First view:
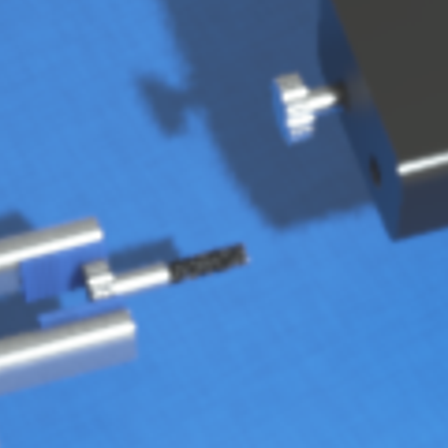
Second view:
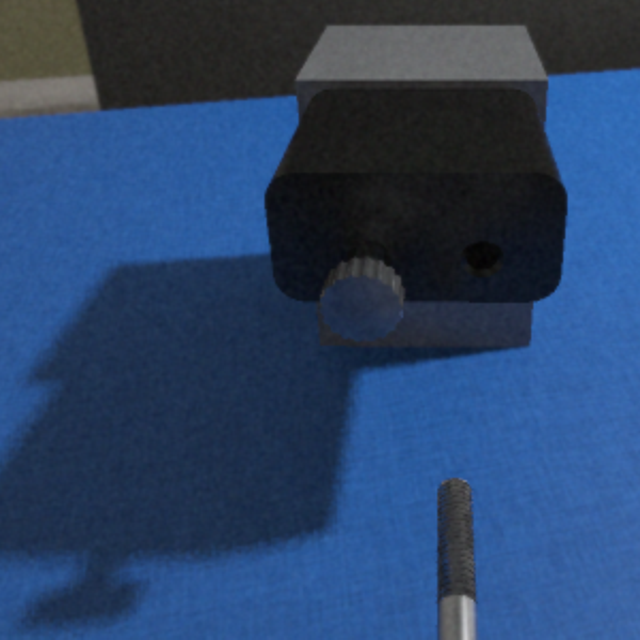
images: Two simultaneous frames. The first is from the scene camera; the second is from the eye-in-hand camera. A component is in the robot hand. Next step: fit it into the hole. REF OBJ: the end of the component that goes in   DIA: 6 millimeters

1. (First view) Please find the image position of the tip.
(245, 253)

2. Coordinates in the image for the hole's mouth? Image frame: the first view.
(375, 171)

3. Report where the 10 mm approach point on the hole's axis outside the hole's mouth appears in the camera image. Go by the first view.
(331, 182)

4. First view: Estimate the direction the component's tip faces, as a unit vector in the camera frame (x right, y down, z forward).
[0.96, -0.27, 0.11]

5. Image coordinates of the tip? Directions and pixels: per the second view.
(454, 489)

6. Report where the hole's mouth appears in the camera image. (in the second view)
(482, 259)

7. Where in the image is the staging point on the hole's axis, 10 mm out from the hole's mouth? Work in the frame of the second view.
(485, 292)

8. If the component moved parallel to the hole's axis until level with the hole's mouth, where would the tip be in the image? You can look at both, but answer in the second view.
(452, 368)

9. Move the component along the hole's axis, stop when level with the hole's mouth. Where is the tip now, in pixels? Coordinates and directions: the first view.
(360, 224)

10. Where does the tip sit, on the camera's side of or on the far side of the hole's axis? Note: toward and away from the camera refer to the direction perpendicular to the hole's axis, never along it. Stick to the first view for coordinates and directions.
far side

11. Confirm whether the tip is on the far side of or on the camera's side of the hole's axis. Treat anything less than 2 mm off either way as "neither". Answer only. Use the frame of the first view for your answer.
far side

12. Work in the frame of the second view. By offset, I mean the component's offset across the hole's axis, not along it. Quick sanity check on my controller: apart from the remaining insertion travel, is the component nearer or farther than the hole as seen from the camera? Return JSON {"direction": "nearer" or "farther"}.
{"direction": "farther"}

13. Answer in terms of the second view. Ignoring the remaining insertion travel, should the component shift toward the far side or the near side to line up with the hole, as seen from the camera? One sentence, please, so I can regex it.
It should shift toward the near side.
